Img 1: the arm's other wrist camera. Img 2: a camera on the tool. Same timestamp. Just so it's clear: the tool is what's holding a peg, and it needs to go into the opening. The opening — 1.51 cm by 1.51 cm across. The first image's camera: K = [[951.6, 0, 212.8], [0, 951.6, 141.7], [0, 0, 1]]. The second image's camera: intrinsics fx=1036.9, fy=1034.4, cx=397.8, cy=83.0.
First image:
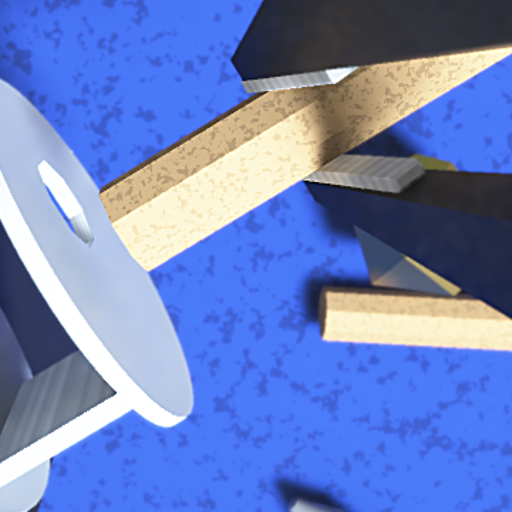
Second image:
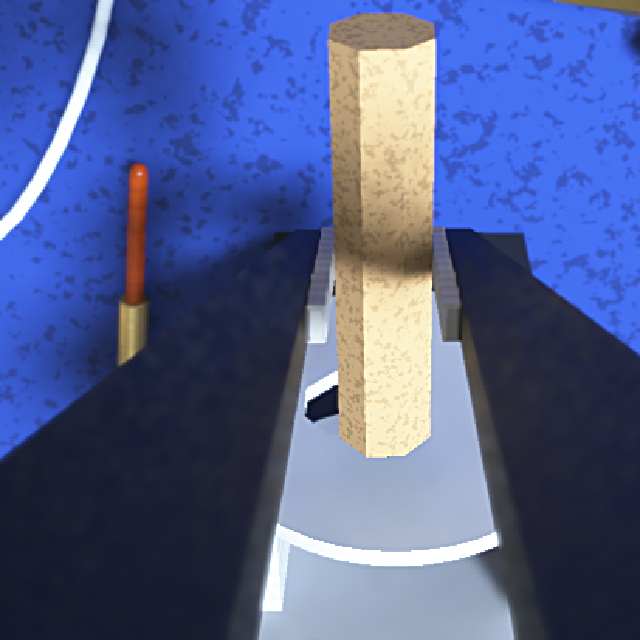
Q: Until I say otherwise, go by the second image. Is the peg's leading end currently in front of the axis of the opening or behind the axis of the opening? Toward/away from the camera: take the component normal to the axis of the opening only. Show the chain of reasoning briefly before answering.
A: The second image: tip at [384, 424], opening at [350, 402]
The first image: tip at [124, 228], opening at [66, 203]
Let g be the gap along the axis, d the offset away from the second image's camera, and s the offset to the right in the second image
s ≈ 5.2 mm
In the second image it looks -3.3 mm out along the axis: 0.76 g + 0.65 d - 0.01 s = -3.3
In the first image it looks 5.1 mm out along the axis: 0.98 g + 0.2 d + 0.03 s = 5.1
Solving: g = 8.0 mm, d = -14.3 mm
So: In front

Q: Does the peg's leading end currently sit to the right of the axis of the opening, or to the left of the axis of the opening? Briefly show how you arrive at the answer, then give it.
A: Tip at [384, 424], opening at [350, 402]
Gap along the axis ≈ 8.0 mm
Pushed straight in, it lands at [385, 465]
Its miss has a component of 33.0 px to the right
Scale that way ≈ 6.35 px/mm
Offset = 33.0 / 6.35 = 5.2 mm
So: Right
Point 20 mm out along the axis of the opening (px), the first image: [174, 138]
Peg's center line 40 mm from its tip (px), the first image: [362, 84]
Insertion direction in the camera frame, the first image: [-0.85, 0.52, 0.04]
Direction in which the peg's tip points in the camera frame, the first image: [-0.85, 0.52, 0.04]
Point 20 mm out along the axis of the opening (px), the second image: [348, 300]
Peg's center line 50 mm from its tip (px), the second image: [382, 121]
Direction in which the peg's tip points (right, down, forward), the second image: [0.00, 0.92, 0.40]
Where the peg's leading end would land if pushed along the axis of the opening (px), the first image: [77, 257]
